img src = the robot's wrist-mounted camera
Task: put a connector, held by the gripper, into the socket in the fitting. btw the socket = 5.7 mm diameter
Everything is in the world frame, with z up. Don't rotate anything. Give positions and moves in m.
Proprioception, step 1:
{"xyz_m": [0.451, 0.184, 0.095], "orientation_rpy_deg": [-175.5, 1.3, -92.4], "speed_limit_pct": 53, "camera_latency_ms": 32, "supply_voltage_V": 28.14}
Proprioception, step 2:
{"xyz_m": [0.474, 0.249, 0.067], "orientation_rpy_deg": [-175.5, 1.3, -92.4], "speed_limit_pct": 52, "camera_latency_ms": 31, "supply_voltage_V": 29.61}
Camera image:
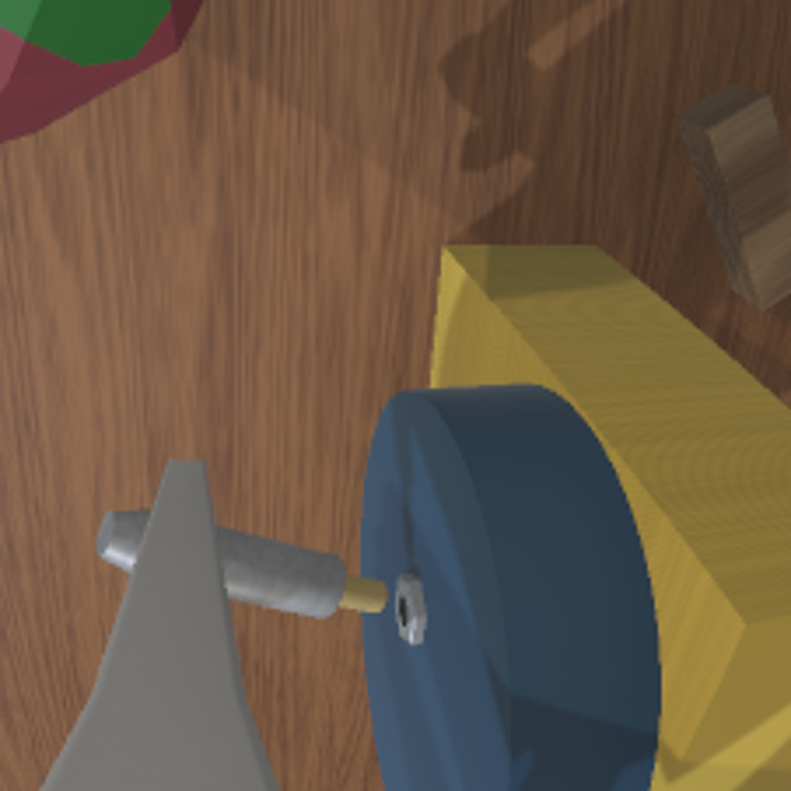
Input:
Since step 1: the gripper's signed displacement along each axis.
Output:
[0.023, 0.065, -0.028]
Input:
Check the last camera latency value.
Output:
31 ms
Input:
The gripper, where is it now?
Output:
[0.474, 0.249, 0.067]
